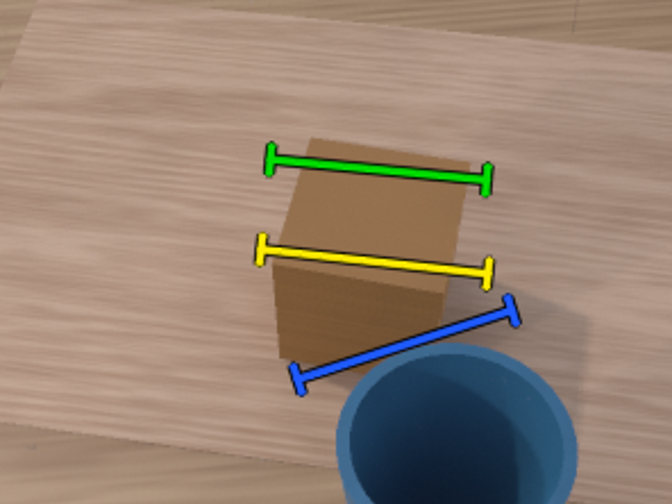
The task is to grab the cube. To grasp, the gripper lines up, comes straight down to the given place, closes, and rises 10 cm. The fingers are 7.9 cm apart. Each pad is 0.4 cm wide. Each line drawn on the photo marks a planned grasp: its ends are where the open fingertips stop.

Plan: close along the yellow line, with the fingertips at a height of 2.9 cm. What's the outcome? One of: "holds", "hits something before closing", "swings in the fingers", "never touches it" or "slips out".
holds
